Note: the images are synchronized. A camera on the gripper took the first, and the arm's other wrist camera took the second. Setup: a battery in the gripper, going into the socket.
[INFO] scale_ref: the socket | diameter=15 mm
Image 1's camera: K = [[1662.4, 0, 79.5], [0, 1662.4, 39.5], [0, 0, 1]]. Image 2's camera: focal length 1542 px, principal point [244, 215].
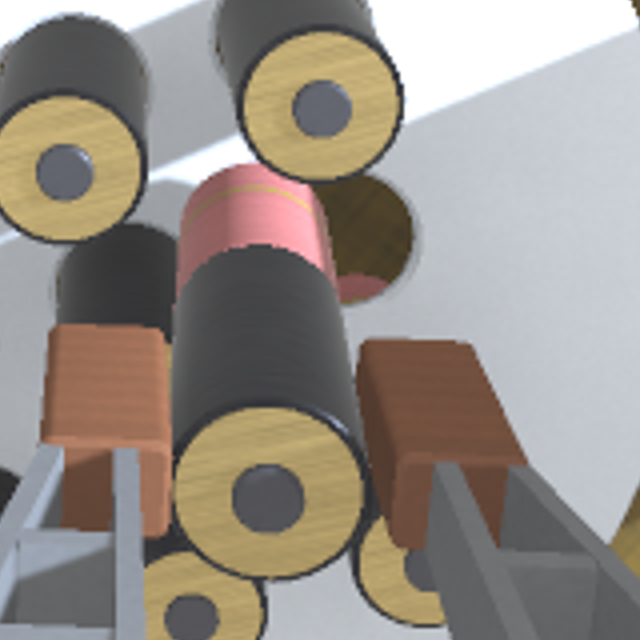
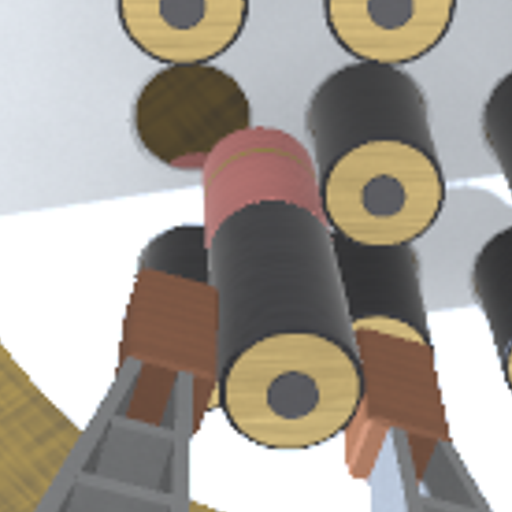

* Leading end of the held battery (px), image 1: [253, 230]
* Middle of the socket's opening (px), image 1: [342, 243]
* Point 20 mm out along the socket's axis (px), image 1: [371, 326]
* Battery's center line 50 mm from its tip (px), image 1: [267, 493]
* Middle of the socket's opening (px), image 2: [192, 120]
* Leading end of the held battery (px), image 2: [258, 178]
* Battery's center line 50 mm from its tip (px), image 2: [292, 391]
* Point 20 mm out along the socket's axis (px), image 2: [187, 182]
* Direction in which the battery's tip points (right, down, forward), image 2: [-0.06, -0.43, 0.90]
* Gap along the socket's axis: 5.4 mm
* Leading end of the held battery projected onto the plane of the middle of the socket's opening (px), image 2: [257, 161]
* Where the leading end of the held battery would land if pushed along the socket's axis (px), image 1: [248, 211]
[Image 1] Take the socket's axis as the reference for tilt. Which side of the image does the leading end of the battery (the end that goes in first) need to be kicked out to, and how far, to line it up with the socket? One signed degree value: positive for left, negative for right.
3°
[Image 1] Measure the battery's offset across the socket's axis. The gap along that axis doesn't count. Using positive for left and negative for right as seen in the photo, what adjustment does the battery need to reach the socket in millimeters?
-8.1 mm
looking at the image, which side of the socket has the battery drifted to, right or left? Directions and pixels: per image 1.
left
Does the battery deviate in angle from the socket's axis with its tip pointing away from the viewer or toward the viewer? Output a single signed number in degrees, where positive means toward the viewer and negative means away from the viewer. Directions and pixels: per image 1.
-1
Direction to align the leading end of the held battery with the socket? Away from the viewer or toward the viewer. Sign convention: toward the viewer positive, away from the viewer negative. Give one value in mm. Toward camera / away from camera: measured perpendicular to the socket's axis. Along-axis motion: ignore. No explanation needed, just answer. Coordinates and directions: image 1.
-6.0
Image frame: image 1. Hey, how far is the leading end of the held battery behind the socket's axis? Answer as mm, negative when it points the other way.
-6.0
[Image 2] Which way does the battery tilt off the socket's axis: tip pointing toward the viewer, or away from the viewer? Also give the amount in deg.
Toward, 1°
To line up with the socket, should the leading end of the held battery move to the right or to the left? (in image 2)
Left
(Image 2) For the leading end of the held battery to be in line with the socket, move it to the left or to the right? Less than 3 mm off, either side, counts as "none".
Left
